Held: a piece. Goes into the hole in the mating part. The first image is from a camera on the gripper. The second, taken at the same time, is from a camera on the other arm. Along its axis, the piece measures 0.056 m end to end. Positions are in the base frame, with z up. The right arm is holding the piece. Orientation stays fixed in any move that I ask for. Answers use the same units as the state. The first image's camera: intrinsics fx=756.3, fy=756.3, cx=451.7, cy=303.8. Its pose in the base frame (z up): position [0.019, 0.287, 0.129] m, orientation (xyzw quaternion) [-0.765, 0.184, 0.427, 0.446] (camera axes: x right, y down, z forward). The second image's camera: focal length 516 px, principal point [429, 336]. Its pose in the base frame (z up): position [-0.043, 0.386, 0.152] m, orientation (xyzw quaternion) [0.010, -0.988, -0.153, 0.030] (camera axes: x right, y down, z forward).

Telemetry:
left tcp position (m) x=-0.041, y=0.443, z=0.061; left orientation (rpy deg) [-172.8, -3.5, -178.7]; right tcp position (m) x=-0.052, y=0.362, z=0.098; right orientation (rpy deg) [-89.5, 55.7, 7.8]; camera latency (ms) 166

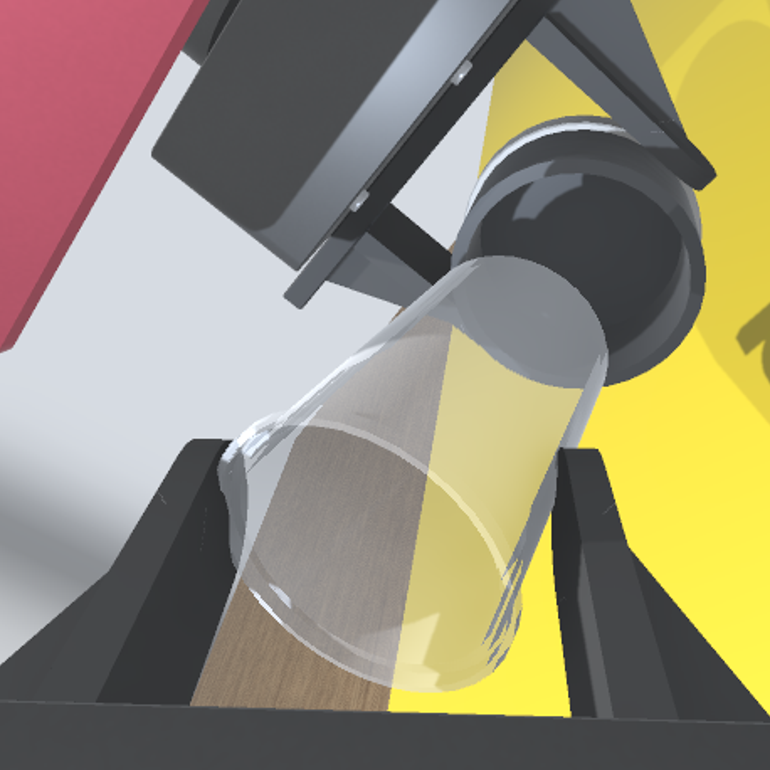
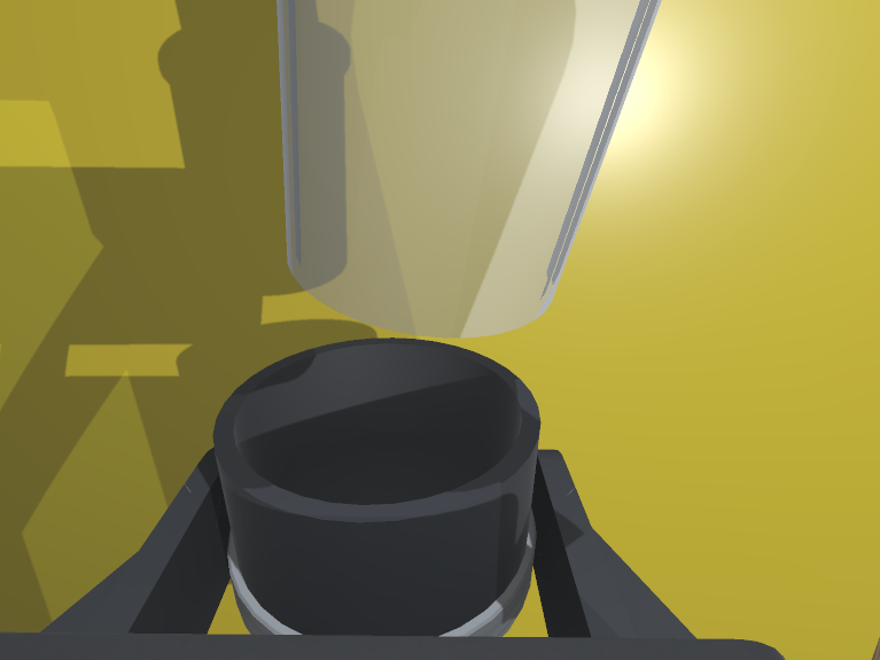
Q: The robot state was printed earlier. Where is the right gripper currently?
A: x=-0.052, y=0.362, z=0.098
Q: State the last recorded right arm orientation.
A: [-89.5, 55.7, 7.8]
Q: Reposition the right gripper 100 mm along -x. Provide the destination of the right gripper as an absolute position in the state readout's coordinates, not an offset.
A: x=-0.152, y=0.362, z=0.098
